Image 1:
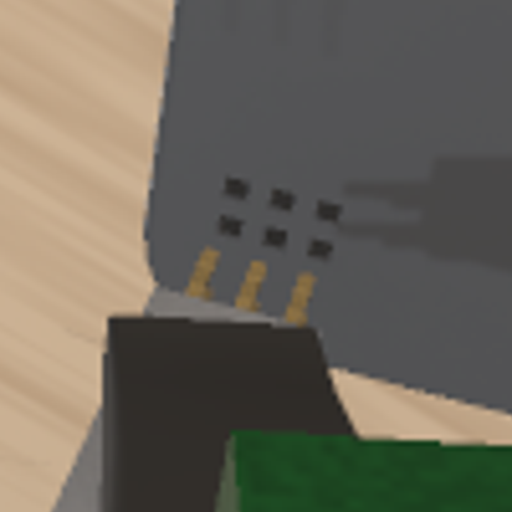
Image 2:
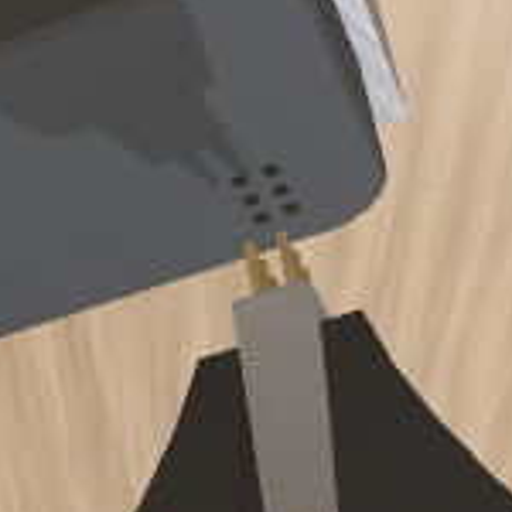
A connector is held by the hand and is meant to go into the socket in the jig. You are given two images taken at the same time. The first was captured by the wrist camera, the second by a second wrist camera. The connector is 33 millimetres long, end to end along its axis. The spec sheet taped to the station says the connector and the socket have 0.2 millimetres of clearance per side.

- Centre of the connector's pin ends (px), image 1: [255, 287]
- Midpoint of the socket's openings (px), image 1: [279, 220]
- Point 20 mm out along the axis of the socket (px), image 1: [214, 386]
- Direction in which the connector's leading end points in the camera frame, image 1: [0.22, -0.58, 0.79]
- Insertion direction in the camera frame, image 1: [0.22, -0.58, 0.79]
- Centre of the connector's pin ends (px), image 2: [277, 257]
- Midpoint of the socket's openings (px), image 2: [265, 195]
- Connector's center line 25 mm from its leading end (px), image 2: [316, 470]
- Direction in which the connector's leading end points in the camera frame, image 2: [-0.18, -0.81, 0.56]
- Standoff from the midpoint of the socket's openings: 8.5 mm
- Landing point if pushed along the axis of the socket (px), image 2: [265, 195]
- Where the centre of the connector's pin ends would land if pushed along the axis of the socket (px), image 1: [280, 221]
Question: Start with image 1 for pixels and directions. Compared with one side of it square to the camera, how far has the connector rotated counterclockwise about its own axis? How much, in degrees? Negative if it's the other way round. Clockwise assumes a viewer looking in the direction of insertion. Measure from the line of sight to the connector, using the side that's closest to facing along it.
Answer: 9
